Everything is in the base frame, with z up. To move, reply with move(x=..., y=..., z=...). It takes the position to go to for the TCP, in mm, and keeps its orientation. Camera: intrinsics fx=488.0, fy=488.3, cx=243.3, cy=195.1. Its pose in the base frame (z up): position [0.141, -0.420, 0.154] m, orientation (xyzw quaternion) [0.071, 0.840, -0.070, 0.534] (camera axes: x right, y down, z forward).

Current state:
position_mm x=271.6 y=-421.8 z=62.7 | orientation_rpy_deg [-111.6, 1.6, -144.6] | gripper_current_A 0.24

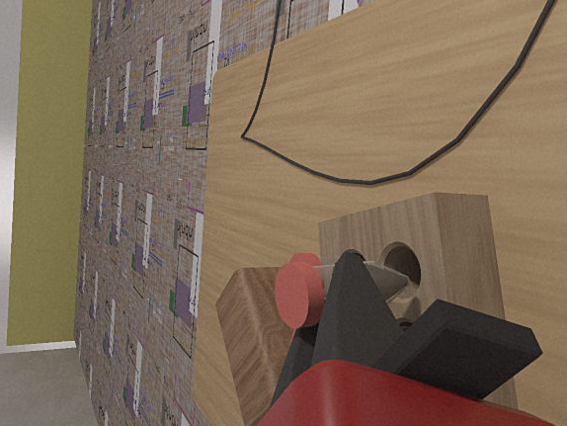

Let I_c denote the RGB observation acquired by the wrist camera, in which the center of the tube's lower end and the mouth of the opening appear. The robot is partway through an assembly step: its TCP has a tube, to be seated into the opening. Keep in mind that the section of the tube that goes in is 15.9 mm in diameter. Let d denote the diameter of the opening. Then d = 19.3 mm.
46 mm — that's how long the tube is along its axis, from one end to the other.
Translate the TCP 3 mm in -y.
move(x=271.6, y=-424.8, z=62.7)
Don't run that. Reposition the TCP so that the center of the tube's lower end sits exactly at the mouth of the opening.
move(x=282.6, y=-425.3, z=55.7)
